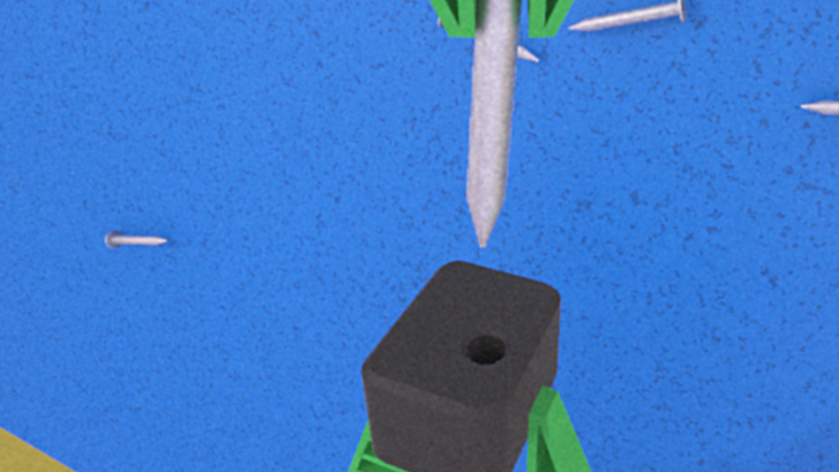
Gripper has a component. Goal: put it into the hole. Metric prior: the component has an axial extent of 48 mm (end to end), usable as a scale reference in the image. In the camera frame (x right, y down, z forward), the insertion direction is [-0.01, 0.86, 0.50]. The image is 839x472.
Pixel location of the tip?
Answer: [482, 246]

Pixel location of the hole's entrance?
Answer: [485, 346]

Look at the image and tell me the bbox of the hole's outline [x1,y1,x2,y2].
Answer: [465, 331, 506, 361]

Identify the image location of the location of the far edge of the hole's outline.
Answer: [485, 331]

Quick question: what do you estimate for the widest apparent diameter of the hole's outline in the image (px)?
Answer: 41

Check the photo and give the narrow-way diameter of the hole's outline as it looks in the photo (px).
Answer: 30

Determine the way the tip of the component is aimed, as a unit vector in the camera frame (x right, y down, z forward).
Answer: [-0.08, 0.89, 0.46]

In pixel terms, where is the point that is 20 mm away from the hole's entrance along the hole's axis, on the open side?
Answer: [483, 255]

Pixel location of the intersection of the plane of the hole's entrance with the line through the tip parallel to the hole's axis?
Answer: [485, 376]

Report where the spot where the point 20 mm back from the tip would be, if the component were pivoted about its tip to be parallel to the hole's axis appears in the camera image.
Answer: [479, 124]

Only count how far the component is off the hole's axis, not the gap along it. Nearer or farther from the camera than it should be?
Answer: nearer

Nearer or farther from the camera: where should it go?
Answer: farther

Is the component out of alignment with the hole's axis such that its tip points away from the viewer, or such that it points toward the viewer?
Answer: Toward

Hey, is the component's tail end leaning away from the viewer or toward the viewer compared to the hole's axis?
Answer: Away

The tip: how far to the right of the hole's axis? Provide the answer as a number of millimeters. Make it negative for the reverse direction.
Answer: 0
